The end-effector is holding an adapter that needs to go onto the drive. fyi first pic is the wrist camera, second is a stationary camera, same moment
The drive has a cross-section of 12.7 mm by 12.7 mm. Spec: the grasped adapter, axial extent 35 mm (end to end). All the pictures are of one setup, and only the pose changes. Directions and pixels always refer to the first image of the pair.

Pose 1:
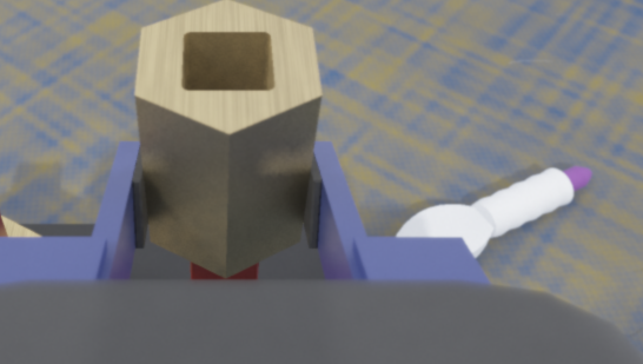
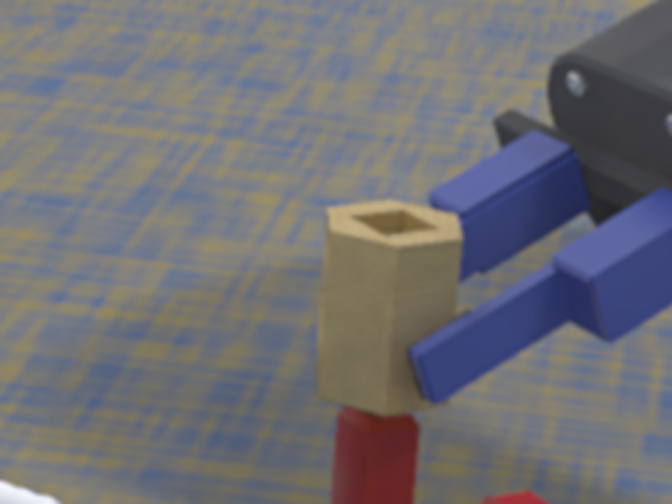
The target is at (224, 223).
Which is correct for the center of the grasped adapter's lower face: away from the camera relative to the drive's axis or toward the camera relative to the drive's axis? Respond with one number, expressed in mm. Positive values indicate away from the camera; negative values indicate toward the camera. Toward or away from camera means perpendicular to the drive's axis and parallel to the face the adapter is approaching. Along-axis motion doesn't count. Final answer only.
0.0
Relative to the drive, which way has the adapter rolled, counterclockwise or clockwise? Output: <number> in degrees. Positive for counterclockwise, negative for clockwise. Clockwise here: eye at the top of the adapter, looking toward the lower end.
0.0
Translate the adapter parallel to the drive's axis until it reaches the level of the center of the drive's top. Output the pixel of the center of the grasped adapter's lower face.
(224, 223)
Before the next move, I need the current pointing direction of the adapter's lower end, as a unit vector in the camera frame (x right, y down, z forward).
[0.00, 0.67, 0.74]

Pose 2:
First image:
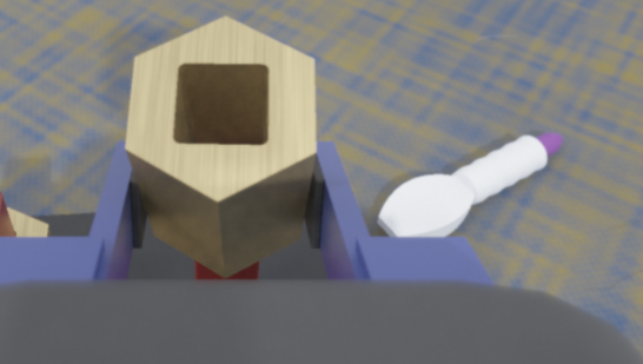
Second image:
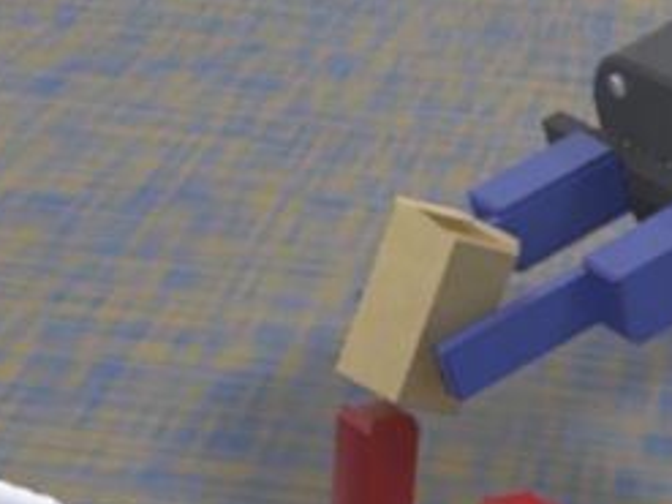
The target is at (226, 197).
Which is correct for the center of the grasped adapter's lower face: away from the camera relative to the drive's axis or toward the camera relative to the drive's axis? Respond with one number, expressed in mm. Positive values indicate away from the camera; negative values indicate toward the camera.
-4.1
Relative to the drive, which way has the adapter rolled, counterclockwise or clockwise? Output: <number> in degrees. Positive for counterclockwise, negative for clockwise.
-7.0
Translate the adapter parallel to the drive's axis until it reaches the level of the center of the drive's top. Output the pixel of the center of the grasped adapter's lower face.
(227, 214)
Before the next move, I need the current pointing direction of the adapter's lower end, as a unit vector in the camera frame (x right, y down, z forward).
[0.04, 0.44, 0.90]

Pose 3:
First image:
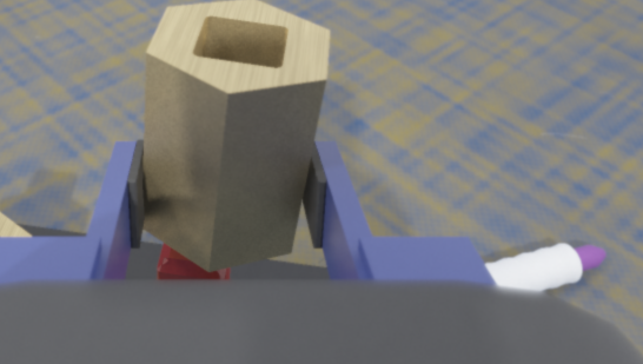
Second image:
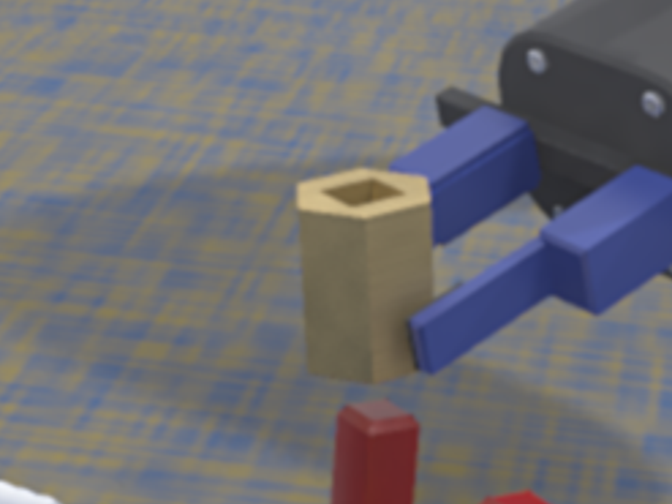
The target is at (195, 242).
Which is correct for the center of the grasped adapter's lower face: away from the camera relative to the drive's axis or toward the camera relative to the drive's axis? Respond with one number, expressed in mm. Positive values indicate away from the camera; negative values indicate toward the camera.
-0.7
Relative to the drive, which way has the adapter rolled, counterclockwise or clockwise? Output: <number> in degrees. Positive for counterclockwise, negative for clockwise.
-0.4
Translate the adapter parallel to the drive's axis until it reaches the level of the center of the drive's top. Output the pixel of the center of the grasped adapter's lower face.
(220, 246)
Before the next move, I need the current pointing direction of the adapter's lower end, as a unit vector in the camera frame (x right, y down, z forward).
[-0.08, 0.79, 0.61]

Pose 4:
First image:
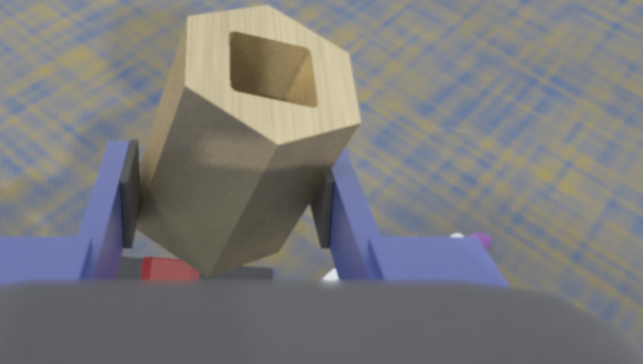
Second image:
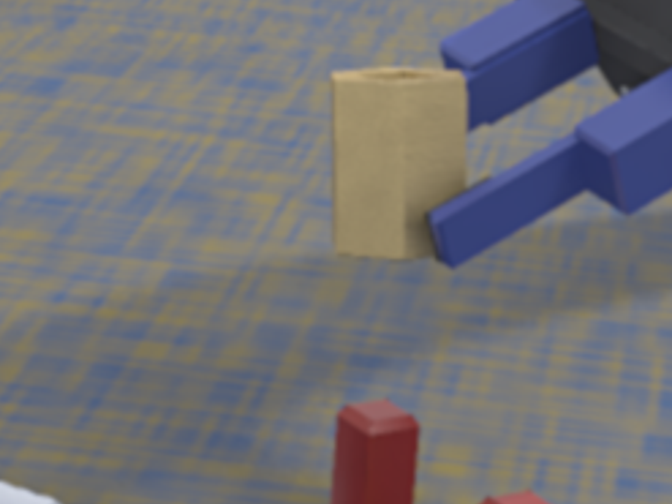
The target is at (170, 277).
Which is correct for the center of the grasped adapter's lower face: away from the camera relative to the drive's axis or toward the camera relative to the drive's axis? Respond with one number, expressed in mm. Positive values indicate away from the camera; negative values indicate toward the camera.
-4.4
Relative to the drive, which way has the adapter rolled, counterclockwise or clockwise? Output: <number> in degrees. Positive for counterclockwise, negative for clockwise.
0.9
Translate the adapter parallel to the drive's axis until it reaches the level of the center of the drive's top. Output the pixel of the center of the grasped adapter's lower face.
(191, 298)
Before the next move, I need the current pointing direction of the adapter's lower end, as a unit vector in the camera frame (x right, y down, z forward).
[-0.28, 0.63, 0.72]

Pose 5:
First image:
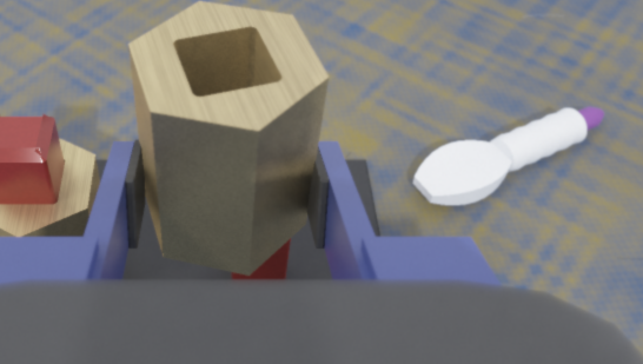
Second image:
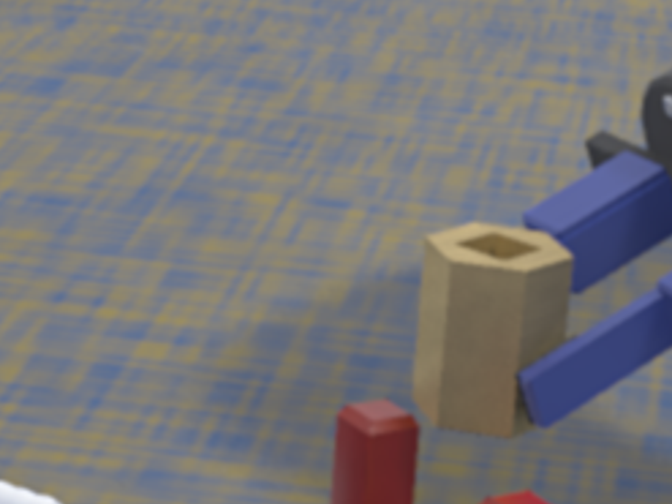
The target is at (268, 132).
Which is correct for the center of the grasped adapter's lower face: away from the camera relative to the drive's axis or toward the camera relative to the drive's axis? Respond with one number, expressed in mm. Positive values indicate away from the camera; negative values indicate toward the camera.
-20.0
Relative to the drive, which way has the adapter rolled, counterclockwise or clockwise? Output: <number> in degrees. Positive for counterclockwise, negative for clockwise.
15.9
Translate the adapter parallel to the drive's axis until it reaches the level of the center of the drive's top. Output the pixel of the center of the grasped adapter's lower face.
(223, 209)
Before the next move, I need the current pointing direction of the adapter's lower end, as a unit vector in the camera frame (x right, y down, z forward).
[0.00, 0.67, 0.74]

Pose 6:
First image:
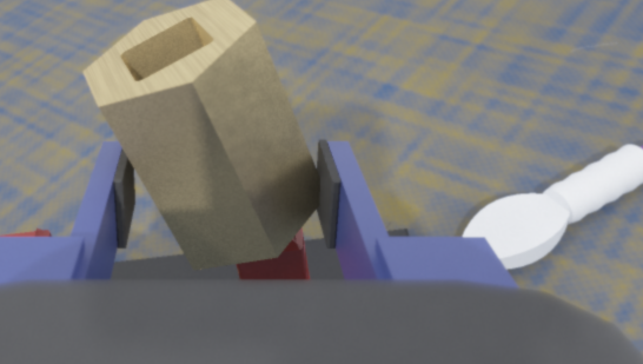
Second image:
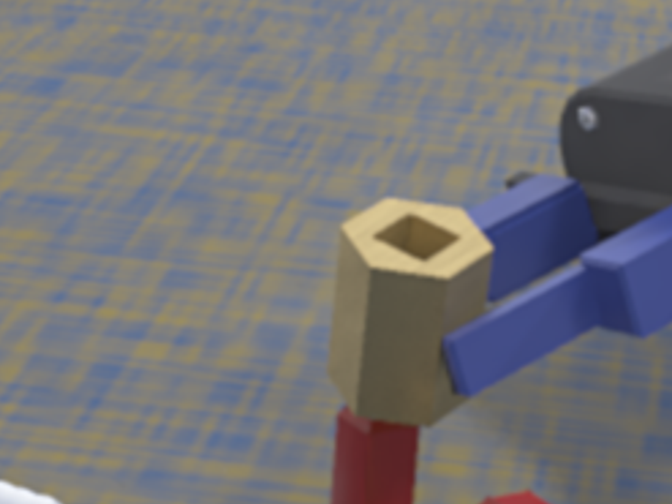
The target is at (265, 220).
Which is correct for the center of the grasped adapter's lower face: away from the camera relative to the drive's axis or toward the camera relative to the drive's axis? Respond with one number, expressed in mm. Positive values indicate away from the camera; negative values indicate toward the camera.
-2.5
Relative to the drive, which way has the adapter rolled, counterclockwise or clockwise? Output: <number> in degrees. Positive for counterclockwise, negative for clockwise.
21.4
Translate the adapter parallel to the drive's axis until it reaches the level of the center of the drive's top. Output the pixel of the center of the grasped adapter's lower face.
(251, 233)
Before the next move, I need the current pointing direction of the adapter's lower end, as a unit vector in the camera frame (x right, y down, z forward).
[0.38, 0.76, 0.53]
